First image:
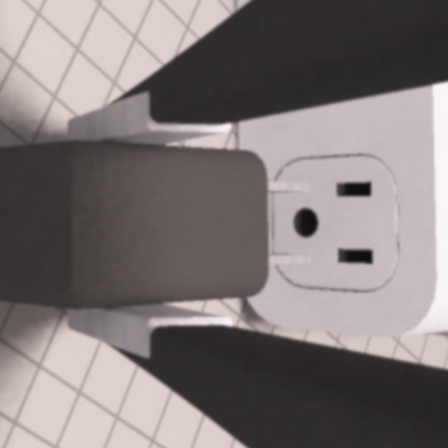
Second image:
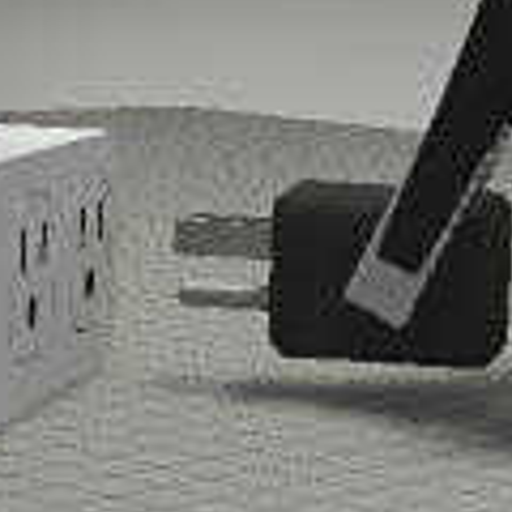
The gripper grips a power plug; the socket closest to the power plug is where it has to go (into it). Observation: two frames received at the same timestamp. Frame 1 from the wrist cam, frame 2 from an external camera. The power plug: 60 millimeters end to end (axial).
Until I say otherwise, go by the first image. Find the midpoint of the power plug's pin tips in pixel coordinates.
(273, 222)
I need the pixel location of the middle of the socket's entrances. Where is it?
(331, 222)
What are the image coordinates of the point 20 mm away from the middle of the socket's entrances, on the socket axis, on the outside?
(264, 222)
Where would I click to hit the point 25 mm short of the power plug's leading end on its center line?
(179, 223)
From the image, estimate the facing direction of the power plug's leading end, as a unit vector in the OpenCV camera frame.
[0.81, 0.03, 0.59]
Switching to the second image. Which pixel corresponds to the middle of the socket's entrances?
(90, 252)
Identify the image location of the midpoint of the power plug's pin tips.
(181, 260)
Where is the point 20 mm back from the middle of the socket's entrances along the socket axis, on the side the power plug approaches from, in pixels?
(197, 258)
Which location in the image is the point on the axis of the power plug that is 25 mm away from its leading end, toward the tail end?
(315, 269)
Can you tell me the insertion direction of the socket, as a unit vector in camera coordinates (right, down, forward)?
[-0.99, -0.07, 0.08]
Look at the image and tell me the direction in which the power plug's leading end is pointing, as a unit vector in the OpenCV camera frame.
[-1.00, -0.06, 0.08]
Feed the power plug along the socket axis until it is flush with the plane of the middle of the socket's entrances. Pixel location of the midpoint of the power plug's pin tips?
(90, 254)
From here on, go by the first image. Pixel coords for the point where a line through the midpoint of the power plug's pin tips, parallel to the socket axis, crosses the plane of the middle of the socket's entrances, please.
(328, 223)
